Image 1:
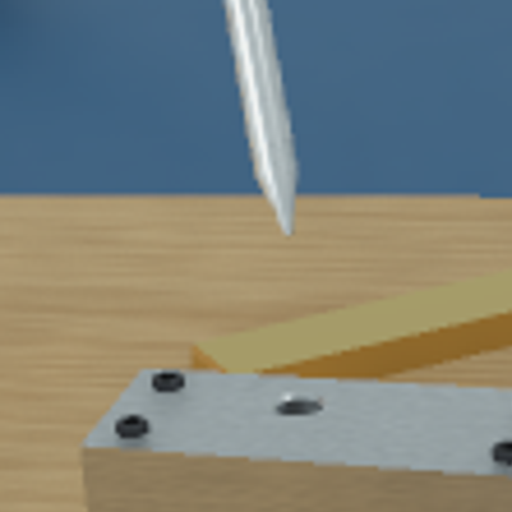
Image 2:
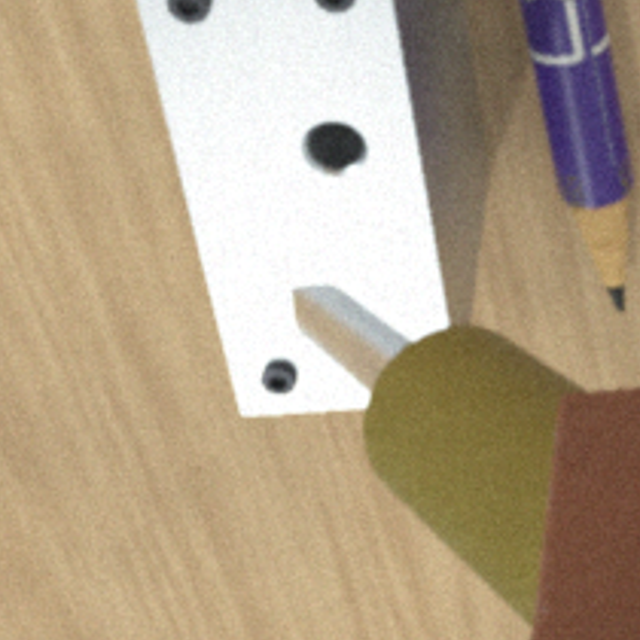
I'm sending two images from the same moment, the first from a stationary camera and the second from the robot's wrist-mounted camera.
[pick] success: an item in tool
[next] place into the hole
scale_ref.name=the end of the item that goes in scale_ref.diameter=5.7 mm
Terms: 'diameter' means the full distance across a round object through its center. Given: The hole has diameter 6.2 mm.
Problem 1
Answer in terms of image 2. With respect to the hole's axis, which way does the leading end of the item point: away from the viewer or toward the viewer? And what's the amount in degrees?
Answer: 28 degrees away
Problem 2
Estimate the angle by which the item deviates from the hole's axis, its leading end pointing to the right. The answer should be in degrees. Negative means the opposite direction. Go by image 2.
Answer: -21
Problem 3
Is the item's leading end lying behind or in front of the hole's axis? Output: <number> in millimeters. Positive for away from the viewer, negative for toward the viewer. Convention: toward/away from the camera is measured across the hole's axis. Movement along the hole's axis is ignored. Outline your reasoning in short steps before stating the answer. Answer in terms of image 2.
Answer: Image 2: leading end at [293, 289], hole at [334, 149]
Image 1: leading end at [288, 236], hole at [297, 404]
Let g be the gap along the axis, d the offset away from image 2's camera, and s the offset to the right in image 2
s ≈ -0.1 mm
In image 2 it looks 14.1 mm out along the axis: 0.55 g + 0.84 d = 14.1
In image 1 it looks 21.8 mm out along the axis: 0.92 g - 0.26 d + 0.3 s = 21.8
Solving: g = 24.0 mm, d = 1.1 mm
Answer: +1.1
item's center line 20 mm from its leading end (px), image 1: [262, 92]
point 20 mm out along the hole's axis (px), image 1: [285, 264]
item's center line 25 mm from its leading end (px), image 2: [386, 363]
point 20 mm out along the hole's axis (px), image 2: [304, 256]
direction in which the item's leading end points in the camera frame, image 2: [-0.50, -0.15, 0.85]
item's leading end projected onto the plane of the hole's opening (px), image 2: [331, 156]
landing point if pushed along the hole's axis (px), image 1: [303, 406]
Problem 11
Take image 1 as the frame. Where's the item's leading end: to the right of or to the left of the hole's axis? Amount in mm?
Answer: 0.7 mm right
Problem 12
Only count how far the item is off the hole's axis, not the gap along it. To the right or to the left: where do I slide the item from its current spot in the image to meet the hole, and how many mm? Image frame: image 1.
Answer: To the left, 0.7 mm
